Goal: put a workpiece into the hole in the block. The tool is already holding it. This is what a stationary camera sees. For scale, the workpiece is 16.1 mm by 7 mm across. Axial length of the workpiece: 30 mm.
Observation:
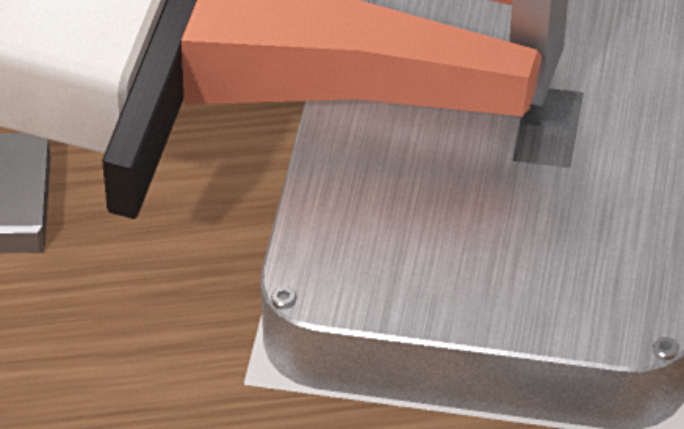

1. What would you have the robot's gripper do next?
Turn the workpiece 7 deg counterclockwise, as seen from its back end. Move the workpiece 3 mm right and 6 mm toward the camera. Then guide it straight in.
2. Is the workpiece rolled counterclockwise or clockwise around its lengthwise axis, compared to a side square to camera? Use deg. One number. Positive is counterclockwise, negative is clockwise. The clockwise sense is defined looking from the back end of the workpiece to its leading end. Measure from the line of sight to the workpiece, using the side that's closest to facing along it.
-12
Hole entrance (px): (548, 126)
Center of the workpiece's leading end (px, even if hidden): (534, 76)
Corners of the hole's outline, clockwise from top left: (526, 85), (583, 92), (570, 168), (512, 161)
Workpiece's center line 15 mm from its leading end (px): (539, 18)
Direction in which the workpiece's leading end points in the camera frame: [0.04, 0.59, 0.80]
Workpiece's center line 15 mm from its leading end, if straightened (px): (539, 18)
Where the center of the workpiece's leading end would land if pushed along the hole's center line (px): (532, 103)
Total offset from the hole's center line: 7 mm
